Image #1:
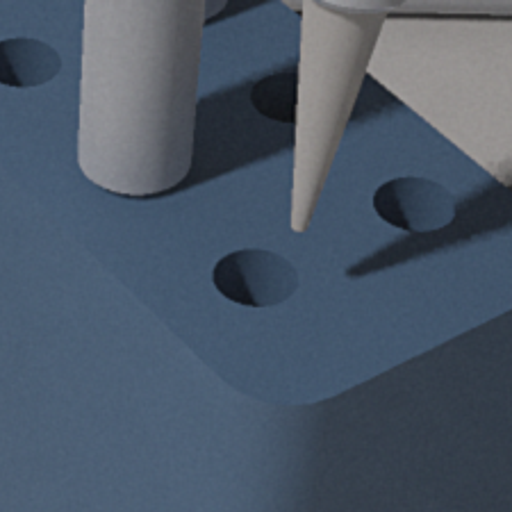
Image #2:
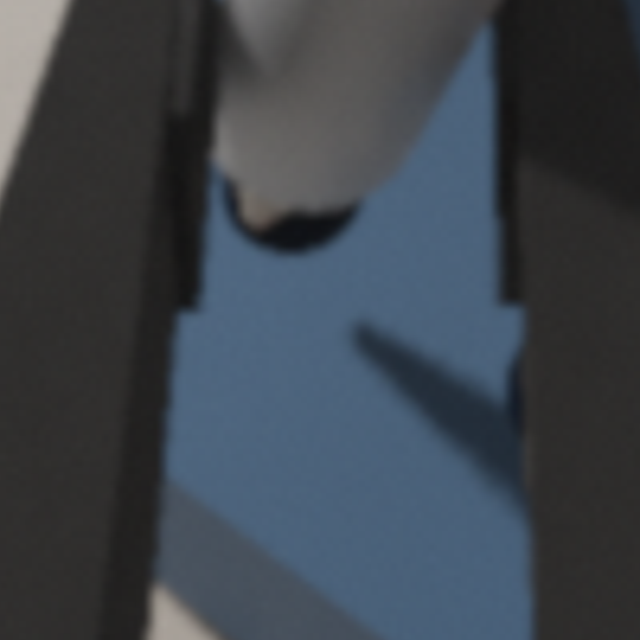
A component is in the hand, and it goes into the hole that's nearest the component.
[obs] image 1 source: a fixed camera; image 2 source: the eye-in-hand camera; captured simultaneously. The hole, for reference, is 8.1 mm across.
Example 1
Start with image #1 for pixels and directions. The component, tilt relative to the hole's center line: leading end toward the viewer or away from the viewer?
Toward

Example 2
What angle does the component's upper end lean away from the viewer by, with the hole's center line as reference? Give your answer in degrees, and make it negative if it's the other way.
+9

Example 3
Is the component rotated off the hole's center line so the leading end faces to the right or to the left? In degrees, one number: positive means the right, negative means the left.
-4

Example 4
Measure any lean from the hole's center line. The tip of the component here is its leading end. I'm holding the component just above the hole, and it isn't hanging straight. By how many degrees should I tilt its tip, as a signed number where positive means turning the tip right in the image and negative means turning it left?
4°

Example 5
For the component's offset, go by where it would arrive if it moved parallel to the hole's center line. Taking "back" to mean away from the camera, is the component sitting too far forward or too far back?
too far forward

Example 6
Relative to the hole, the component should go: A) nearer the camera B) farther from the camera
B

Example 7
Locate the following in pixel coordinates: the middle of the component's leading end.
[299, 227]

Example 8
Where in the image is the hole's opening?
[255, 277]

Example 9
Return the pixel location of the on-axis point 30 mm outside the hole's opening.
[285, 12]

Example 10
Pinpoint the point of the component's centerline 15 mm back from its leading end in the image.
[329, 80]

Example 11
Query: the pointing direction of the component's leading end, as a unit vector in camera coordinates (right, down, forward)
[-0.11, 0.74, 0.67]

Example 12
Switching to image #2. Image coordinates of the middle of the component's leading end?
[257, 211]

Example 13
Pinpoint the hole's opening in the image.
[292, 183]

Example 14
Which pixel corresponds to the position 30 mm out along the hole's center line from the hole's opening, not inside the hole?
[261, 17]

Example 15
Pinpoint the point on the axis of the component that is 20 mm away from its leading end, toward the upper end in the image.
[299, 119]

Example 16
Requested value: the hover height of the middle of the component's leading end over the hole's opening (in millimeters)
8.4

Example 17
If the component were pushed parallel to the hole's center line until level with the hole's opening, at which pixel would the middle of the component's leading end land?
[266, 252]

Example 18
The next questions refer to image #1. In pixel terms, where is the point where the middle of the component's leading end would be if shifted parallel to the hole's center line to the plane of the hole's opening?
[290, 296]
